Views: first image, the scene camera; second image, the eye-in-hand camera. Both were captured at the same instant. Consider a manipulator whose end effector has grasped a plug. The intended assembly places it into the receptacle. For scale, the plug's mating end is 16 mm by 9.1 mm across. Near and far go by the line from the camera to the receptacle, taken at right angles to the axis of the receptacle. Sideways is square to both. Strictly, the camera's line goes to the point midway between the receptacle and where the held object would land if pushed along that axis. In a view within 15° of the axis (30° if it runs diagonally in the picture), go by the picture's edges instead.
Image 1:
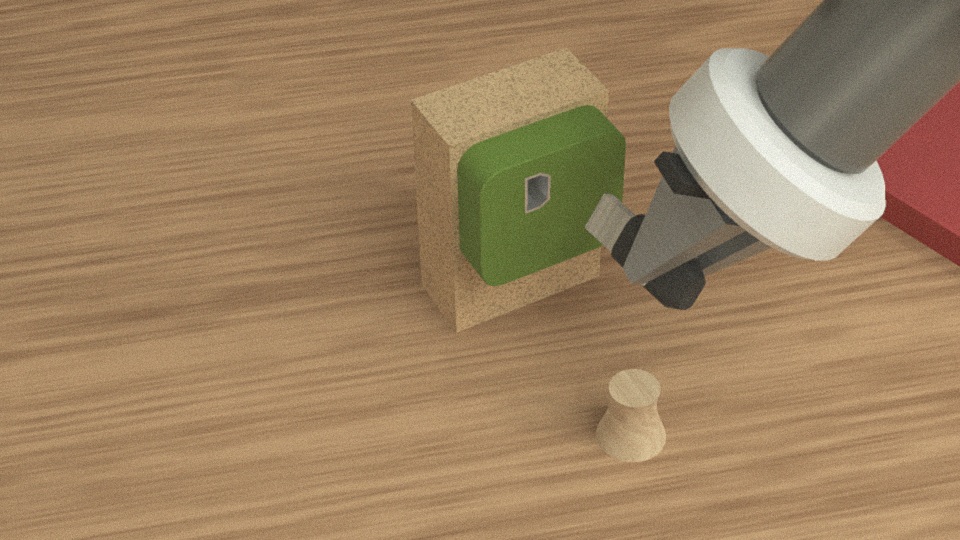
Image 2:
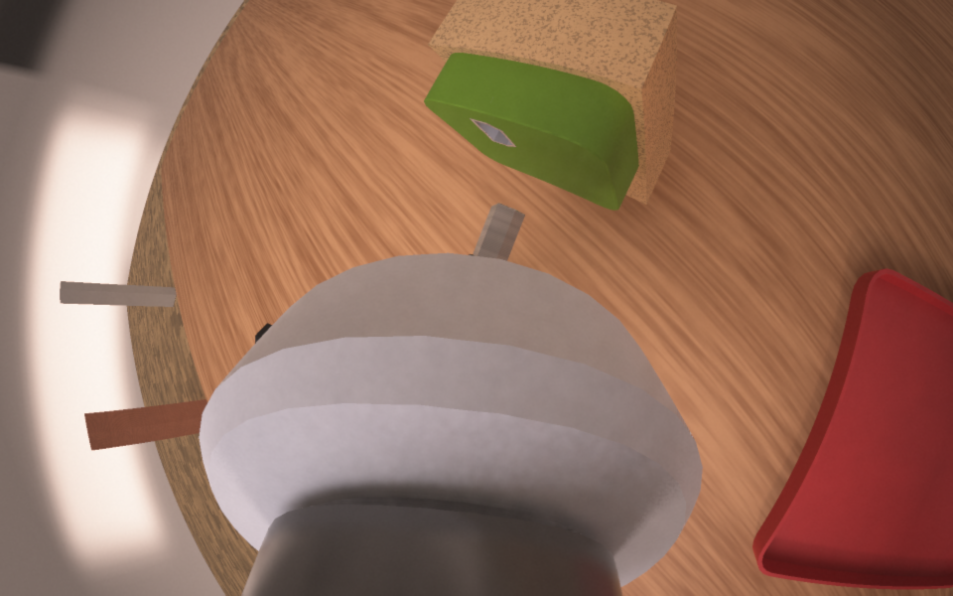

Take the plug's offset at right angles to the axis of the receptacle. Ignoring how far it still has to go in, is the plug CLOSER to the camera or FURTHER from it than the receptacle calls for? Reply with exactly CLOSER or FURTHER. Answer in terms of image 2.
CLOSER
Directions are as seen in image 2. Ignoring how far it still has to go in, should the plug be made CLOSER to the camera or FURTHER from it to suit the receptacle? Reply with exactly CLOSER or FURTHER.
FURTHER
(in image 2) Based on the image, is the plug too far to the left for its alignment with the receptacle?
No
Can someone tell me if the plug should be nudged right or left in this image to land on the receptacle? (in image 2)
It should be nudged left.
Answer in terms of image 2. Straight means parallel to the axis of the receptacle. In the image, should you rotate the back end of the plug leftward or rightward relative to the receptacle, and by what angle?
Leftward, 5.1°
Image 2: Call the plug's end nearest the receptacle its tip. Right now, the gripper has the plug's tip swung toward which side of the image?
Left
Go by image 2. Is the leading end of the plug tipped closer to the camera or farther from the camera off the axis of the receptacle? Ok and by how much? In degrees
farther, 2.5 degrees
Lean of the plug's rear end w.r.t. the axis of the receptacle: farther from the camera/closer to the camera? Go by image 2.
closer
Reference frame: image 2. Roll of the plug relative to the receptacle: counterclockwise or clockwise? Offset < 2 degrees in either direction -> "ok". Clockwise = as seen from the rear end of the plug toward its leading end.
clockwise
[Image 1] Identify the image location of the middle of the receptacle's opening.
(537, 191)
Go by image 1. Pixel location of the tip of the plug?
(601, 211)
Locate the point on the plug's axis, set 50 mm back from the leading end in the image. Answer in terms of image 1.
(682, 285)
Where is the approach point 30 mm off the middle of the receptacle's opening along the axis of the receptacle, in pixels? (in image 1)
(576, 236)
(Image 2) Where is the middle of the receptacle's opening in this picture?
(495, 134)
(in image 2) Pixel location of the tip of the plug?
(508, 209)
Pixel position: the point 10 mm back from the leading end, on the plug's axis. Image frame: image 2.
(496, 239)
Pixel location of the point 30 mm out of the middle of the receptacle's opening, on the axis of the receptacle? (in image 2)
(455, 213)
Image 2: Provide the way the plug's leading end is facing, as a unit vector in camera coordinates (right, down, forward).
[0.36, -0.92, -0.15]
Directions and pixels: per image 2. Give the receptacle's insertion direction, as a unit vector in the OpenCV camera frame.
[0.44, -0.88, -0.19]
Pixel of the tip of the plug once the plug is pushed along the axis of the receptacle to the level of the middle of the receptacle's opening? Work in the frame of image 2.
(538, 149)
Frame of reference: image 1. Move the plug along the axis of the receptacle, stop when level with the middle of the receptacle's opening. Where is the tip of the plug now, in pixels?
(573, 179)
